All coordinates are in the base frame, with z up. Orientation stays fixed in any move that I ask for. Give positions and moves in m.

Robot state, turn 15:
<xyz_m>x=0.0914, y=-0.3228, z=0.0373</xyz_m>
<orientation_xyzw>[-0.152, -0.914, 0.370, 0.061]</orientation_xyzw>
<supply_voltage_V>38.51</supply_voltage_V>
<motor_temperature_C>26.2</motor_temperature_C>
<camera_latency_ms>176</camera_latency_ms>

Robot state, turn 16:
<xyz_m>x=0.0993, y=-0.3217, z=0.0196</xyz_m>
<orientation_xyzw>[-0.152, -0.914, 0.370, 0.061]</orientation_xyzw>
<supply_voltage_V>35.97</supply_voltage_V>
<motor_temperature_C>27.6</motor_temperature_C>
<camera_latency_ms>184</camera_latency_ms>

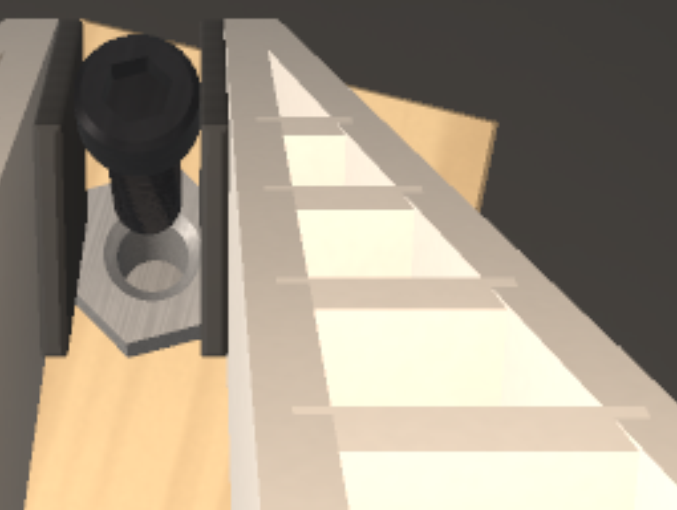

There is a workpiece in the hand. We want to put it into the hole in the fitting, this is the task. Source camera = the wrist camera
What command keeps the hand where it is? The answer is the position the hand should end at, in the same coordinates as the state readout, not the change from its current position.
x=0.0993, y=-0.3217, z=0.0196
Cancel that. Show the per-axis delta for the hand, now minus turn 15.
x=0.0079, y=0.0011, z=-0.0177
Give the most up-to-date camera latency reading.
184 ms
